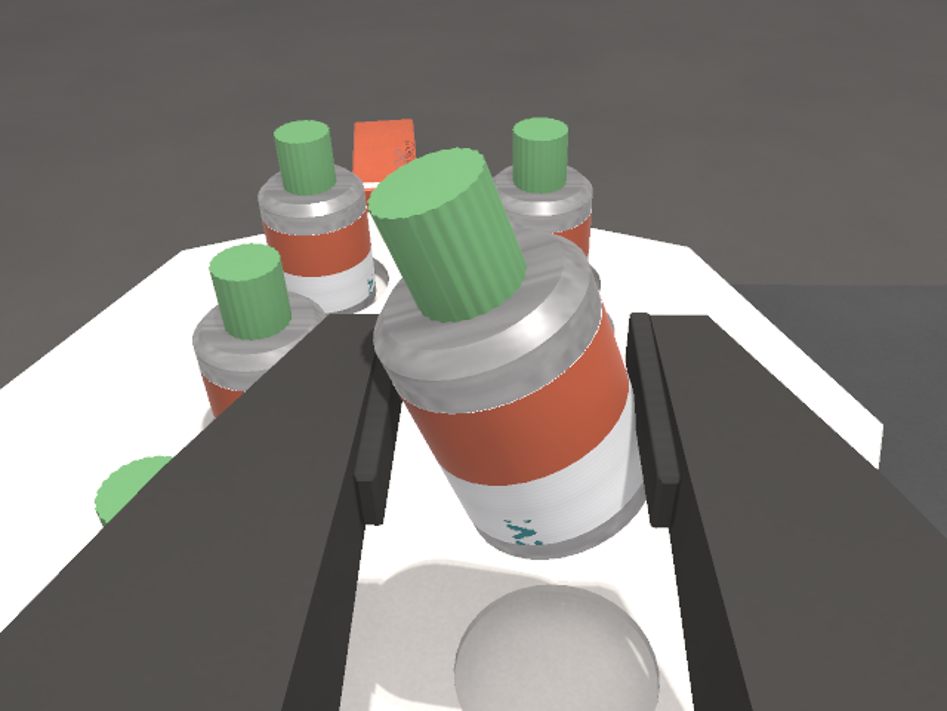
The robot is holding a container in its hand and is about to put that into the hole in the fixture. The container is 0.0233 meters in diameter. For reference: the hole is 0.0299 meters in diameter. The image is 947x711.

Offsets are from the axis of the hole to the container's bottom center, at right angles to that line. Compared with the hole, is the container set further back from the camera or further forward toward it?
Further back
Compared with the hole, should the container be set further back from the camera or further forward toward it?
Further forward
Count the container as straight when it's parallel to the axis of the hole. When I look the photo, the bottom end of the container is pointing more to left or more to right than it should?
right
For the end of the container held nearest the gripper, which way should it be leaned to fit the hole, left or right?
right
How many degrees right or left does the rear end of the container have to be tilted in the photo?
19° right.
